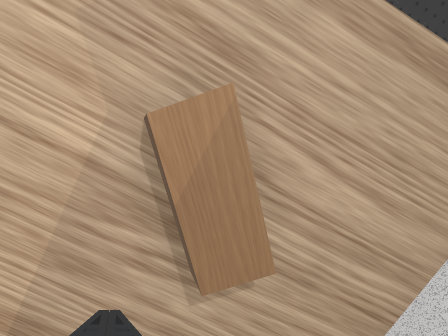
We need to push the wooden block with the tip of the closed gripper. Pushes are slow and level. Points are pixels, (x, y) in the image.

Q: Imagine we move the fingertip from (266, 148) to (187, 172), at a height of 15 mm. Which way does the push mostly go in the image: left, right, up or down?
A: left

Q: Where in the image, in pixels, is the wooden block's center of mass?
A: (208, 194)

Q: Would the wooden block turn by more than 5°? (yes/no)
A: yes
